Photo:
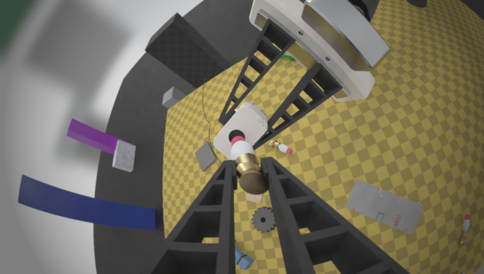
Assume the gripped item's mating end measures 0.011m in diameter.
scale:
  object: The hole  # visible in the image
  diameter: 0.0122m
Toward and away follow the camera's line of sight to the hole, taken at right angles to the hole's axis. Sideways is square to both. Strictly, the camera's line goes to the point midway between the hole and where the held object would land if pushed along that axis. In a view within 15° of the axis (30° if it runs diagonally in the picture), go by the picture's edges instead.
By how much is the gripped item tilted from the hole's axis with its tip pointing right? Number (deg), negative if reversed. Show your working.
Tip at [238, 142]
50 mm back along its center line: [254, 183]
If it were straight, that would be at [225, 177]
The difference has a component of 29.7 px right
At about 1.98 px/mm, that's 29.7 / 1.98 = 15.0 mm
Its tail end leans asin(15.0 / 50) = 17° that way, so its tip points left
=> -17
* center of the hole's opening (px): [236, 137]
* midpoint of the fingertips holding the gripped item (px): [248, 166]
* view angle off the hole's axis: 21 degrees
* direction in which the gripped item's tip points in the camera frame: [-0.20, -0.38, 0.90]
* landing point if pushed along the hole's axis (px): [239, 140]
